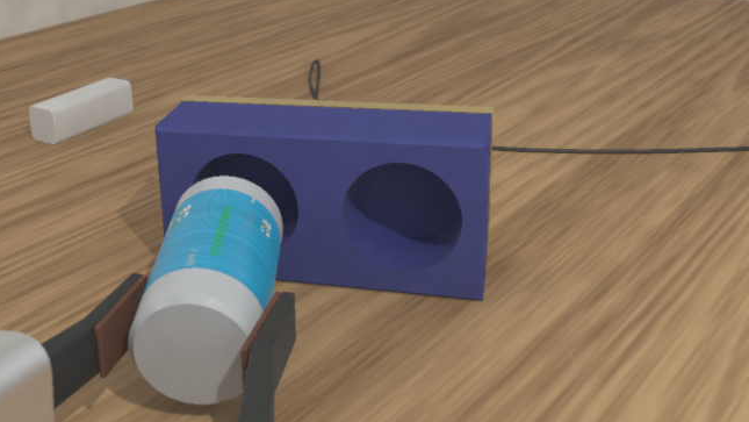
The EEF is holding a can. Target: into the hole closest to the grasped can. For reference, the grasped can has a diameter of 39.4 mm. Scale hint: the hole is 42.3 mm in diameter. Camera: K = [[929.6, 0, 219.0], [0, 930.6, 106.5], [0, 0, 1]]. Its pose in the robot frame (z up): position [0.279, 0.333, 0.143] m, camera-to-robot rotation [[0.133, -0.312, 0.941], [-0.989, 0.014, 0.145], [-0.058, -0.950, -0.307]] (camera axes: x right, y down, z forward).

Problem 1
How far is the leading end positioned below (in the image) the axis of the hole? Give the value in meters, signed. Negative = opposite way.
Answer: -0.0001
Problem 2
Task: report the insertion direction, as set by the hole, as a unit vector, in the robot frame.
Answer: [0.99, -0.17, 0.00]
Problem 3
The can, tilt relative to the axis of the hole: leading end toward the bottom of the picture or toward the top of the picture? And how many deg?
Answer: 4.6 degrees up
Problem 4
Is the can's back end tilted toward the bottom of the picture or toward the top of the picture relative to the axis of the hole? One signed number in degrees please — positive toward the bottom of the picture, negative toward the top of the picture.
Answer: 4.6
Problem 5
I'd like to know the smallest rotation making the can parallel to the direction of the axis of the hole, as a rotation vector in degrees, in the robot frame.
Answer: [1, 5, -9]
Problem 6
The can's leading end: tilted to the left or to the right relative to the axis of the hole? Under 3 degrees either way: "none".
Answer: left
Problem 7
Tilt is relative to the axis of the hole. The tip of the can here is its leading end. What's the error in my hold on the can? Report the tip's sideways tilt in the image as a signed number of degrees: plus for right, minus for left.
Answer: -9.1°
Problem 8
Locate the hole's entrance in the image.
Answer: [243, 206]
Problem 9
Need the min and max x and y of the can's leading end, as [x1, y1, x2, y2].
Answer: [180, 178, 277, 263]
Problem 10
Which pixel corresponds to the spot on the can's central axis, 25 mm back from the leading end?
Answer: [218, 259]
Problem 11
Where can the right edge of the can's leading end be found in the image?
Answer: [277, 224]
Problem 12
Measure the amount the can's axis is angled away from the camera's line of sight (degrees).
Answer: 31.5
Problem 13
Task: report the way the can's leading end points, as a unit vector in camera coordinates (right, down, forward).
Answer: [0.14, -0.40, 0.91]
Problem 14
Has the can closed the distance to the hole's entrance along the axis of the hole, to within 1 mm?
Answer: no
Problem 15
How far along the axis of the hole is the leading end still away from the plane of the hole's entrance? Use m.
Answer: 0.0149 m
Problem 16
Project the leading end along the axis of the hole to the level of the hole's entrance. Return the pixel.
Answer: [240, 205]
